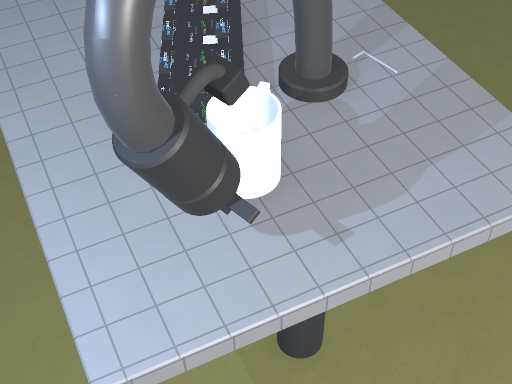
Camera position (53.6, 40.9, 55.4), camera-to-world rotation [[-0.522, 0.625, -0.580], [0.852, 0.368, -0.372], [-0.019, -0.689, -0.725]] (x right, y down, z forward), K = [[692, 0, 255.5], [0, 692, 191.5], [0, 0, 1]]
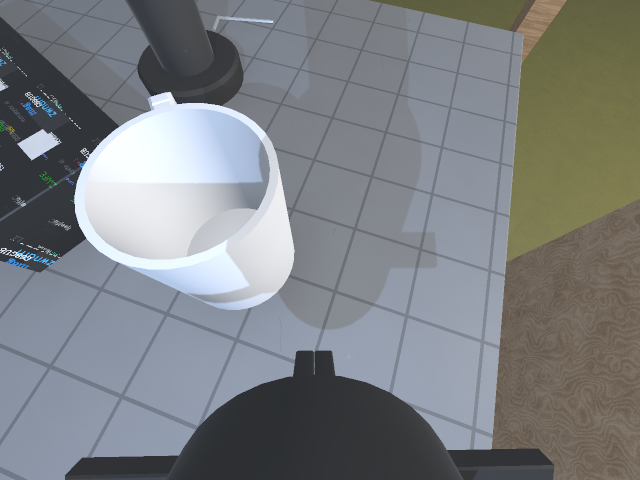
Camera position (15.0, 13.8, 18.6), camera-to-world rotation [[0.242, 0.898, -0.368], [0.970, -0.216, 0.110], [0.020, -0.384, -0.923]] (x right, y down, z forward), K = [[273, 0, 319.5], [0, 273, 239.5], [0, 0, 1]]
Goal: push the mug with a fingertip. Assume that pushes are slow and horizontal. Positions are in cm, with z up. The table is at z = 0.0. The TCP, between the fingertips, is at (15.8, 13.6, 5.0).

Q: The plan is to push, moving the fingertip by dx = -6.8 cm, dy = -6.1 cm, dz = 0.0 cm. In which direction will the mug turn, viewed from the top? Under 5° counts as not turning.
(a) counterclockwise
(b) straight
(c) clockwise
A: c

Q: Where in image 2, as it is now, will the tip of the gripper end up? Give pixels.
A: (168, 262)

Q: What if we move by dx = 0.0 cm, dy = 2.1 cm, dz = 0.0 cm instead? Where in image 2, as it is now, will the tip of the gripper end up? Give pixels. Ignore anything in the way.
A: (359, 360)

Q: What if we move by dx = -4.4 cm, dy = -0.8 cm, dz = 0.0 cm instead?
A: (278, 282)

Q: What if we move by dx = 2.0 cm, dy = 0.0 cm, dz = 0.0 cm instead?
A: (325, 424)

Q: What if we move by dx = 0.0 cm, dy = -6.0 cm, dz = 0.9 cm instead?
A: (165, 415)
